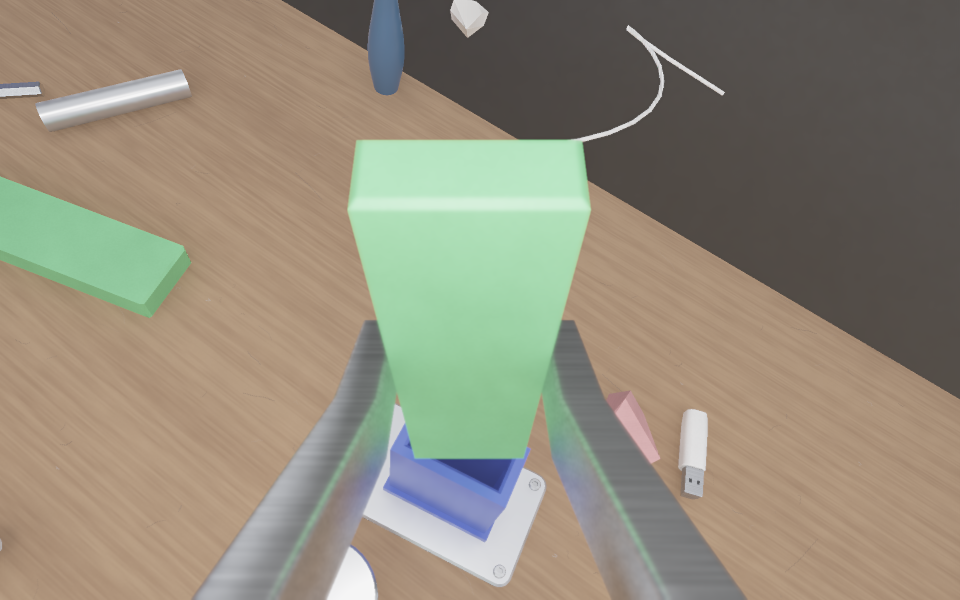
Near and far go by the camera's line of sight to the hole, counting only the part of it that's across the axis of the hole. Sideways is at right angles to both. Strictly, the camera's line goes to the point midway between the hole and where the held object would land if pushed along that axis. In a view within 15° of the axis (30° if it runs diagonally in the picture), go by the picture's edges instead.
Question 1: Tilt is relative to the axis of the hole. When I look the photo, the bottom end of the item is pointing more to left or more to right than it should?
right
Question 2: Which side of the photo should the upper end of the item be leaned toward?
The right.
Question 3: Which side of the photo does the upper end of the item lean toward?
The left.
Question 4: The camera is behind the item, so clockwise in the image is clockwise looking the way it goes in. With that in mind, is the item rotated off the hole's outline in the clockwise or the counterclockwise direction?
It's rotated off in the counterclockwise direction.
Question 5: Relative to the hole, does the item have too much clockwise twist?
No.
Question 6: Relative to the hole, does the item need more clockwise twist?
Yes.
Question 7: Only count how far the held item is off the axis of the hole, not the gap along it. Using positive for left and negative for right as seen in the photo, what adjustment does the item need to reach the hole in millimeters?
+1.2 mm
